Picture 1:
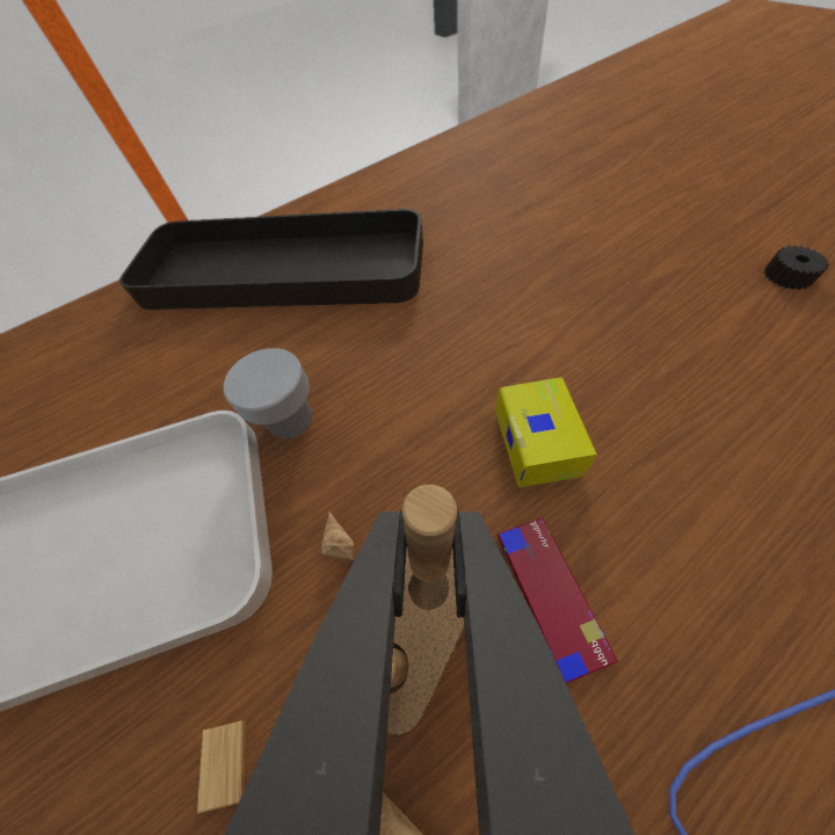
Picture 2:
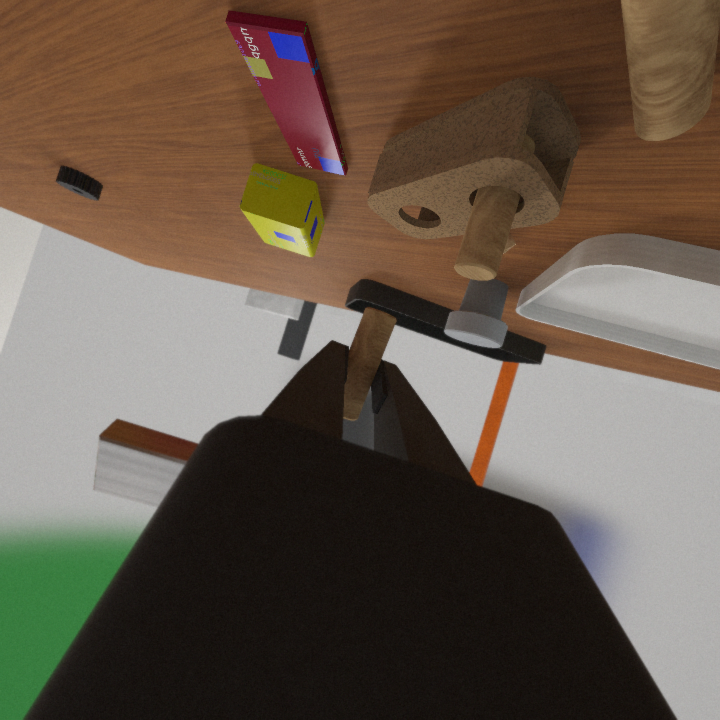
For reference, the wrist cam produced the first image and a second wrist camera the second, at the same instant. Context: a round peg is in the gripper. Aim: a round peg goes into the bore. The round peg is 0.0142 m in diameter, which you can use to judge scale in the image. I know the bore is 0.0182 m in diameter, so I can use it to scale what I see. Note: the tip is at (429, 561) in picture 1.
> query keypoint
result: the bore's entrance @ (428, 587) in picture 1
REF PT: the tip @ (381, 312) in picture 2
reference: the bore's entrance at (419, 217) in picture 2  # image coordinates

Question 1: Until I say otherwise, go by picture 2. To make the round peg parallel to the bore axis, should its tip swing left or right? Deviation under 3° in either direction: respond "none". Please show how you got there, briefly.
Tip at (381, 312)
30 mm back along its center line: (355, 379)
If it were straight, that would be at (360, 381)
The difference has a component of 5.4 px left
At about 2.38 px/mm, that's 5.4 / 2.38 = 2.3 mm
Its rear end leans asin(2.3 / 30) = 4° that way, so its tip points right
So: left
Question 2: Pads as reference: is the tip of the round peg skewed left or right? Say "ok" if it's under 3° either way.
ok
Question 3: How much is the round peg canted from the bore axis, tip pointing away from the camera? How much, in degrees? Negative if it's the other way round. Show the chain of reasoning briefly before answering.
If it were straight, the round peg would be seen about 80° from end-on
It's seen about 84° from end-on
Its rear end leans 84 - 80 = 4° away from the camera, so its tip points toward the camera
So: -4
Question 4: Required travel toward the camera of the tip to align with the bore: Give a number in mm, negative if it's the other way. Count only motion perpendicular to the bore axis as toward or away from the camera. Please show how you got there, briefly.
Tip at (381, 312), bore at (419, 217)
Gap along the axis ≈ 43.0 mm
Pushed straight in, it lands at (411, 215)
Its miss has a component of 0.9 px away from the camera
Scale that way ≈ 1.12 px/mm
Offset = 0.9 / 1.12 = 0.8 mm
So: 0.8
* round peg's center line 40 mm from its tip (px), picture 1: (429, 517)
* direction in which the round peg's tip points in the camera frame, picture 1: [0.02, 0.60, 0.80]
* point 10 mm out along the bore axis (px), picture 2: (412, 239)
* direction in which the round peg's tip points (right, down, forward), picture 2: [0.37, -0.93, -0.04]
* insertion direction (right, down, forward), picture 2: [0.30, -0.95, 0.02]
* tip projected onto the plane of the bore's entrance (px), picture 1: (435, 583)
